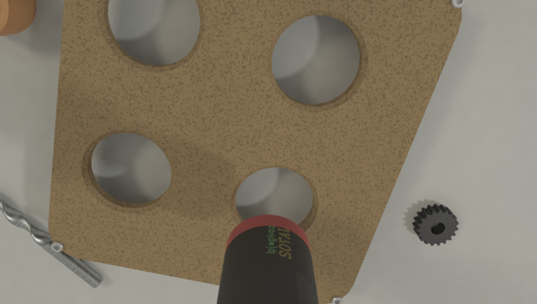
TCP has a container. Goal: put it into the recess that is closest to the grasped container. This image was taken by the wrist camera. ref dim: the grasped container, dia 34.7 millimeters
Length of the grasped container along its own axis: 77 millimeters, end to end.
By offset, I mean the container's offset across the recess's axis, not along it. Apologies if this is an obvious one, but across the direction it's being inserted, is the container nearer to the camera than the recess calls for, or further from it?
further

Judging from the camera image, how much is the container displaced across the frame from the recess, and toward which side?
4.1 mm toward the left

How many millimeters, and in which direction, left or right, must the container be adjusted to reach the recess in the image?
4.1 mm, right
